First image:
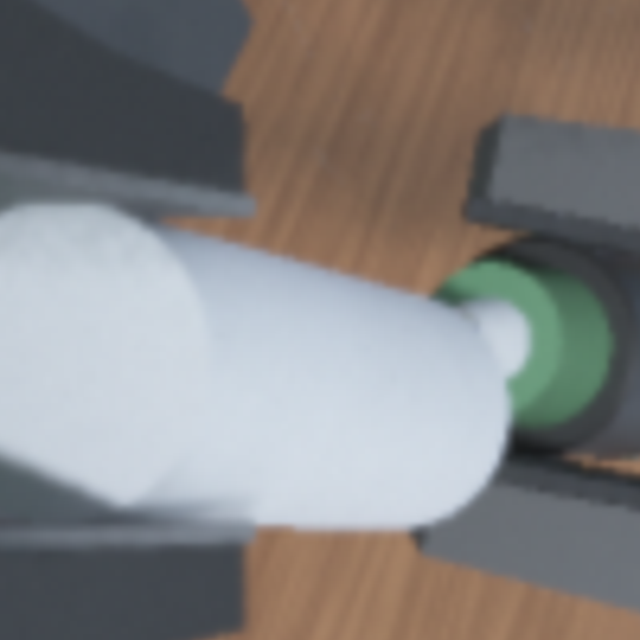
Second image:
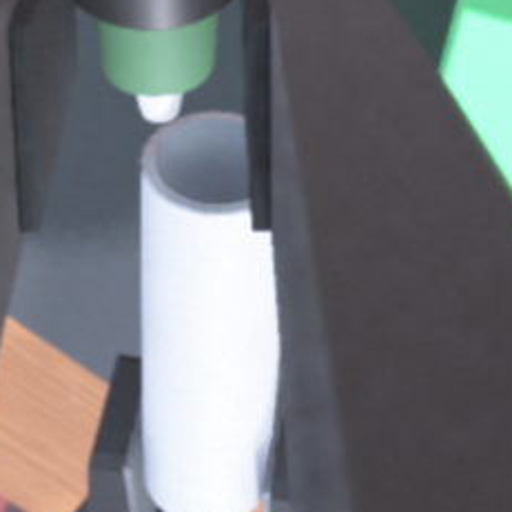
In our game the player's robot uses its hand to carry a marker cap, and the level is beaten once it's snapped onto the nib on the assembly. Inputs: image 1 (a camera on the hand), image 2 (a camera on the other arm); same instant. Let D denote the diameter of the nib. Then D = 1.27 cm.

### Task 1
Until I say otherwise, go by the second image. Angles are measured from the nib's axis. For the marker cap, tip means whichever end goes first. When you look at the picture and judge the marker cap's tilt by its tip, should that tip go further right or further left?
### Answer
The tip should go further left.

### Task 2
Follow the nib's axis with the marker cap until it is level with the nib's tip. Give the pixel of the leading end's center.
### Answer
x=215, y=106

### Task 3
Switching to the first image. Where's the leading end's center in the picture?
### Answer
x=397, y=411

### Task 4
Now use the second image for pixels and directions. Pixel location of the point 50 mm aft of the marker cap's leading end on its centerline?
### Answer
x=207, y=452

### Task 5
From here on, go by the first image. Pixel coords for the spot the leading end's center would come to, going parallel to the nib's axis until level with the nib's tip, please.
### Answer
x=437, y=413

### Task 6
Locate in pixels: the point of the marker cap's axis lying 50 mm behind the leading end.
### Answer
x=86, y=366

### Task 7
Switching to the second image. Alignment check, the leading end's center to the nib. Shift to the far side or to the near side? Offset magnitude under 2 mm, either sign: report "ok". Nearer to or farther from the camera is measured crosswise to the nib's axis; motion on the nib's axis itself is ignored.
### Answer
ok

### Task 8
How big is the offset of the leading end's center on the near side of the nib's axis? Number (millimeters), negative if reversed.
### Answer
-0.2

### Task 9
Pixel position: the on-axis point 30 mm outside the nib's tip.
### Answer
x=168, y=298

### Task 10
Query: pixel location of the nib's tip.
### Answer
x=160, y=109

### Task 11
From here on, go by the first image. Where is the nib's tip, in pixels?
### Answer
x=456, y=335

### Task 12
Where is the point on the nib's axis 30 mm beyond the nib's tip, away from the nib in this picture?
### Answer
x=288, y=312

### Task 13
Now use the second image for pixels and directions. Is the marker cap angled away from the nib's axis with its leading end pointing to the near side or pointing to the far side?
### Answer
far side

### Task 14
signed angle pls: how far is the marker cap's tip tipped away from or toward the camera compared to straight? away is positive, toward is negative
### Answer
+2°

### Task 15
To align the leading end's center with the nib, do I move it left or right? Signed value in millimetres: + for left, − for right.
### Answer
5.8

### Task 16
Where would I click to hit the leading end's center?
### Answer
x=216, y=160
